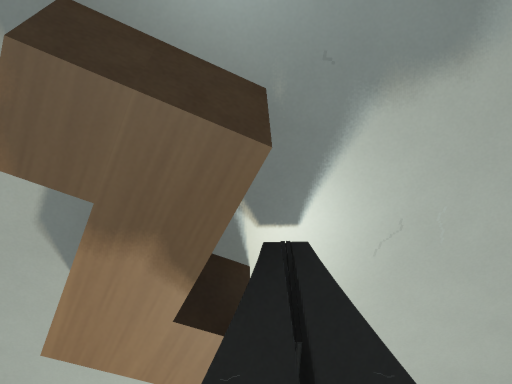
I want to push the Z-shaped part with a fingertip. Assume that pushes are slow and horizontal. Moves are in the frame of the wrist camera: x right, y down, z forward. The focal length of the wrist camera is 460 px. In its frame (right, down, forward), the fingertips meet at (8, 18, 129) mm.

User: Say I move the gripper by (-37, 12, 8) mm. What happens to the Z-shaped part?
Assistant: It slides, and turns clockwise by about 35° (seen from above).
